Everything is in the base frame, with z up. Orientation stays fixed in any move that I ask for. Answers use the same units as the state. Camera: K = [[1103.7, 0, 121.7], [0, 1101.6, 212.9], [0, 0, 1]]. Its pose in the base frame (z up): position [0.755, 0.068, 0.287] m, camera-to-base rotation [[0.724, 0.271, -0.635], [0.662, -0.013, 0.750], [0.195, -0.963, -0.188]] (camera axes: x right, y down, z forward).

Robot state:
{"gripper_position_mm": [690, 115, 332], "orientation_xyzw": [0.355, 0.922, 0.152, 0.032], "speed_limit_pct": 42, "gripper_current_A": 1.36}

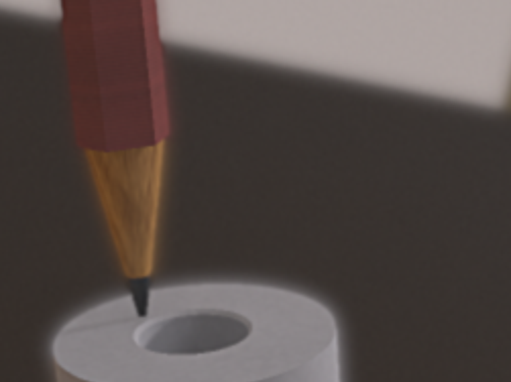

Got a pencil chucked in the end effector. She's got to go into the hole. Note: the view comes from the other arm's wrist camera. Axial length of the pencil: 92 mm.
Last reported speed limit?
42%
